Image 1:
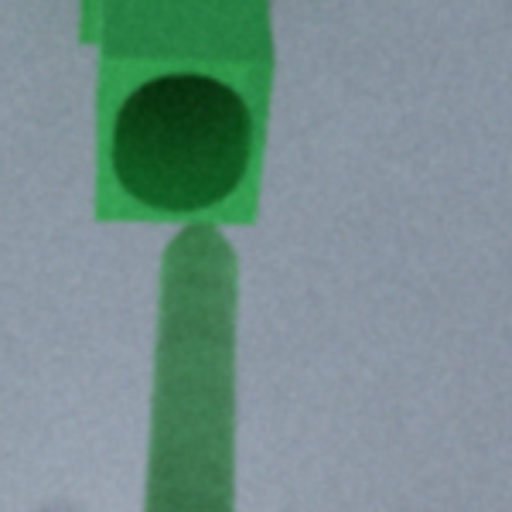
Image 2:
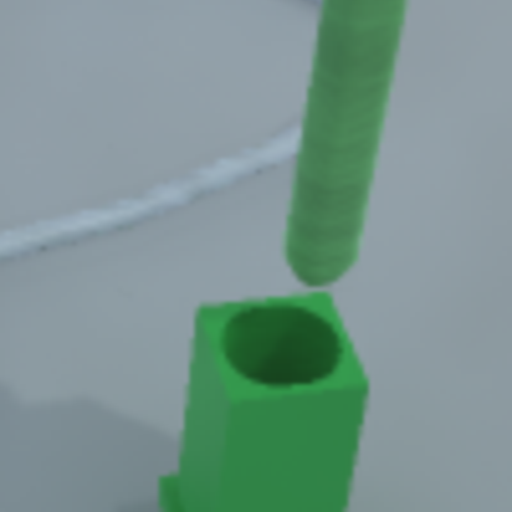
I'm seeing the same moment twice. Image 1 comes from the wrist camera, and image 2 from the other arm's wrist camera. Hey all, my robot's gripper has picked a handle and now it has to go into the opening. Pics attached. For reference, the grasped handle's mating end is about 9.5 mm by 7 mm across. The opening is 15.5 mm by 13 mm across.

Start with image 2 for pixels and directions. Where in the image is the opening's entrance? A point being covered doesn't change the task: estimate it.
(281, 344)
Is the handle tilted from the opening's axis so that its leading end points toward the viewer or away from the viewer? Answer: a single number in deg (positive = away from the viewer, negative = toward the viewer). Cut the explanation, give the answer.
3
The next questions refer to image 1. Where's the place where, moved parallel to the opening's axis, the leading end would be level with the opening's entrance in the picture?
(195, 181)
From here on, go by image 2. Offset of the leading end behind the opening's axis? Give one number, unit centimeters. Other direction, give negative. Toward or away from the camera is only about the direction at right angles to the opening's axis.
0.32
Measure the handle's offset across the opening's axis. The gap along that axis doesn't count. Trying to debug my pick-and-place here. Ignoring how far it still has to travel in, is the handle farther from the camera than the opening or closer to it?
Farther
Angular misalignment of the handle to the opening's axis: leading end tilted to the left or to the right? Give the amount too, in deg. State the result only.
Left, 1°
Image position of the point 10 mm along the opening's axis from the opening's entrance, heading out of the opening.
(289, 288)
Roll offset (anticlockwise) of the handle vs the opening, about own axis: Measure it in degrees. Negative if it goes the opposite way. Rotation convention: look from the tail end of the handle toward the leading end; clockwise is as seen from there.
0
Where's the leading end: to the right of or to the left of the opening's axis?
Right
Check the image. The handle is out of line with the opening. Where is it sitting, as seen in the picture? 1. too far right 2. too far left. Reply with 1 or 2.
1
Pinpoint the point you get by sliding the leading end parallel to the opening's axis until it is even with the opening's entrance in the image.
(307, 331)
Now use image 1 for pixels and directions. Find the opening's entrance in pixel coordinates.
(181, 144)
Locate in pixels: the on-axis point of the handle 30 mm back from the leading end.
(190, 471)
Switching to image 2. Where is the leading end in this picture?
(316, 272)
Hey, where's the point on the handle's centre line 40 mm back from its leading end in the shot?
(359, 34)
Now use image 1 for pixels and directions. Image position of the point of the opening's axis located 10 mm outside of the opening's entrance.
(184, 207)
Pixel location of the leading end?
(199, 247)
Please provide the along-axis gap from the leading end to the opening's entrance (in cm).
1.05 cm
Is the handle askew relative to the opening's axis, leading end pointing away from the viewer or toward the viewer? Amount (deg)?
Away, 1°
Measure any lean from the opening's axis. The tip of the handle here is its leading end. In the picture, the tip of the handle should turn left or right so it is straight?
left
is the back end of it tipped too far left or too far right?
left
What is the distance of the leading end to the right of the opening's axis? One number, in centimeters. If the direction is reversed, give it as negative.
0.12
